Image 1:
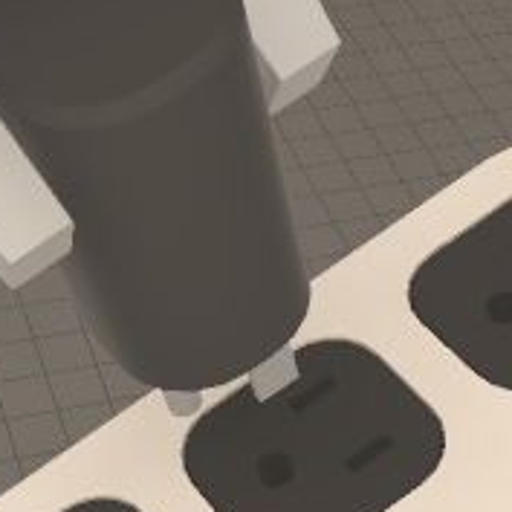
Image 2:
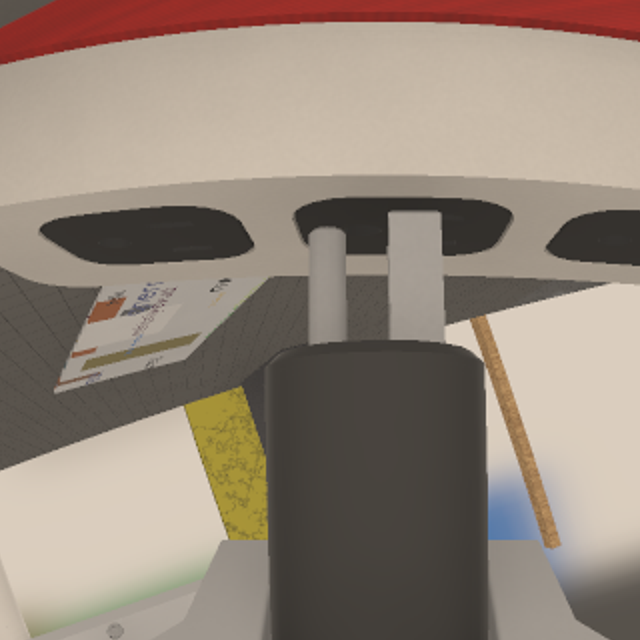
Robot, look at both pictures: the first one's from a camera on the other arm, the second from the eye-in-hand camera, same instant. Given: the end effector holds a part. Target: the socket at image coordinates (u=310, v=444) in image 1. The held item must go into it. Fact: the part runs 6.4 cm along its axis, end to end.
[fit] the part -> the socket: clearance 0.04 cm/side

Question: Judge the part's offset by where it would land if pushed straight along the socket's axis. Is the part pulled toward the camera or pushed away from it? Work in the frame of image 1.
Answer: pushed
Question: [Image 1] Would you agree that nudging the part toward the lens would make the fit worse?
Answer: No
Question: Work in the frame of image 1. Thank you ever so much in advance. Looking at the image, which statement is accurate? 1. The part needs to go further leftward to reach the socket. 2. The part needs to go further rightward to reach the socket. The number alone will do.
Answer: 2
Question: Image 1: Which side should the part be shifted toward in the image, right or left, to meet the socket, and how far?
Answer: Right, 9.0 mm
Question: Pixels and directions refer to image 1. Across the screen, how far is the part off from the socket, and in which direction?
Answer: 9.0 mm to the left
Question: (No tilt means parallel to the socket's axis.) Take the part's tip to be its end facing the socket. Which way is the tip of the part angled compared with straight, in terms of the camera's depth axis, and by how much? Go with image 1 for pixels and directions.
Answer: Toward the camera, 3°
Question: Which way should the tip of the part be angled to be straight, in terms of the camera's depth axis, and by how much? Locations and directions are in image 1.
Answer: Away from the camera, 3°
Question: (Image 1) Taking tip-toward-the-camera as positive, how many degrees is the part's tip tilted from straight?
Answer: 3 degrees
